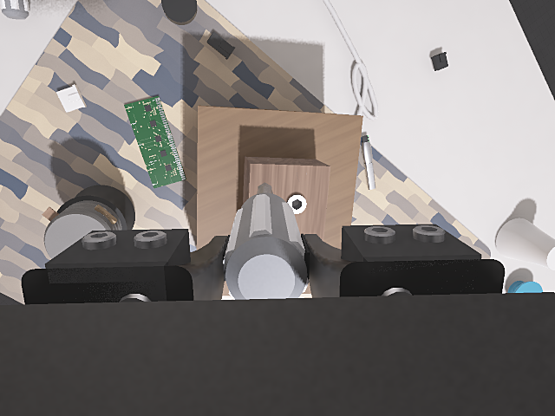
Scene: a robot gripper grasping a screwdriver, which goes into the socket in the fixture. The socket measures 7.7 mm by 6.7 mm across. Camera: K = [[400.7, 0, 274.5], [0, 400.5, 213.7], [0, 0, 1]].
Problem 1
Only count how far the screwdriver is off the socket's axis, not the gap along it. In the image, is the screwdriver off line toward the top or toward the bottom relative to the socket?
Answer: Toward the top
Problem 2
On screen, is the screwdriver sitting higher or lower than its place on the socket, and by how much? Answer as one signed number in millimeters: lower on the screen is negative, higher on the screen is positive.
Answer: +25.8 mm
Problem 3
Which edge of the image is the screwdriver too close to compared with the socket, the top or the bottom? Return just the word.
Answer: top
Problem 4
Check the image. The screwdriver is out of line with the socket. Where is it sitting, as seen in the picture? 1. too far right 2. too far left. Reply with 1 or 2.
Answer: 2
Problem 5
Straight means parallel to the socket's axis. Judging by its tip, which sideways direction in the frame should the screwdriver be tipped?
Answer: Left
